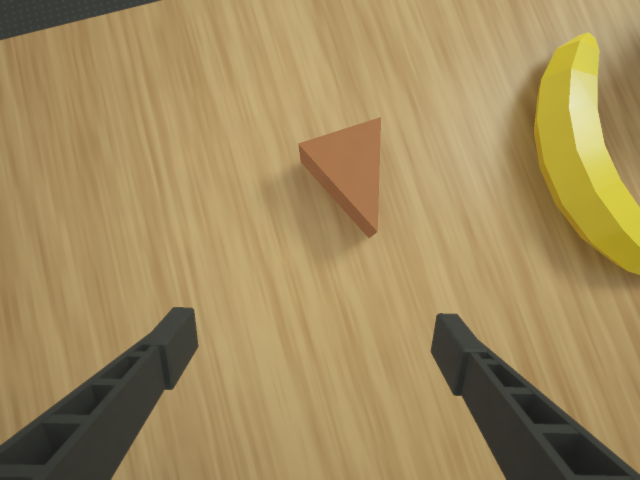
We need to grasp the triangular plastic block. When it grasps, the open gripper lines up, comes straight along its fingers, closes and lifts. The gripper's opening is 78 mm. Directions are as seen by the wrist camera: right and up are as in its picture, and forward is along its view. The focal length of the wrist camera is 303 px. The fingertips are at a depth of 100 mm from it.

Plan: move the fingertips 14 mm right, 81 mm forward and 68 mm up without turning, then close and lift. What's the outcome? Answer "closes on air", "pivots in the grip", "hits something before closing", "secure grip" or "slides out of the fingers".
secure grip

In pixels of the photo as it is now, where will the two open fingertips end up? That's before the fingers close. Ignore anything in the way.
[275, 174] and [405, 177]

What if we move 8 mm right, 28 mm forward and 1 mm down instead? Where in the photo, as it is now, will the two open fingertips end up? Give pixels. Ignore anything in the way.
[243, 311] and [427, 315]

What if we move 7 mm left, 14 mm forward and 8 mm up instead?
[194, 297] and [401, 301]

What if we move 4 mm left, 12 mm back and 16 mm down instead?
[168, 395] and [435, 401]

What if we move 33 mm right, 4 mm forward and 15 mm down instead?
[297, 369] and [523, 374]

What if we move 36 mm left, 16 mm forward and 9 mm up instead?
[120, 292] and [324, 297]

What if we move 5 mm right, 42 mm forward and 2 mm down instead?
[243, 306] and [408, 310]

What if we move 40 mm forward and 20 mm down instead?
[232, 347] and [400, 350]

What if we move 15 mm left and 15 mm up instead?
[152, 281] and [388, 287]
